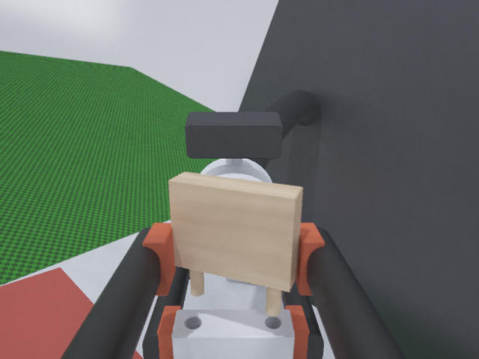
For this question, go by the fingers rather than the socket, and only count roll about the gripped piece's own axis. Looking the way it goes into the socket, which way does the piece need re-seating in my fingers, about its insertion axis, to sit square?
Counterclockwise
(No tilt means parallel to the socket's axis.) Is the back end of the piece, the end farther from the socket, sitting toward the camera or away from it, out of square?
Away from it
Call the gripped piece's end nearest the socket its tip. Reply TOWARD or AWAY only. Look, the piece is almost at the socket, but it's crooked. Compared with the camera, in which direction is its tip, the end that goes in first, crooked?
TOWARD
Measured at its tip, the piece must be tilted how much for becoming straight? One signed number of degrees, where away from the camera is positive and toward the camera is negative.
+4°
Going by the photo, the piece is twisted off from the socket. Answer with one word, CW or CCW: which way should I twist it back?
CCW
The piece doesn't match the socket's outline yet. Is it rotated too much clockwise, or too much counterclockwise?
It's rotated too much clockwise.
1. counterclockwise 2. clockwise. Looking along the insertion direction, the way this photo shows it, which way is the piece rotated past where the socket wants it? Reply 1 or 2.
2
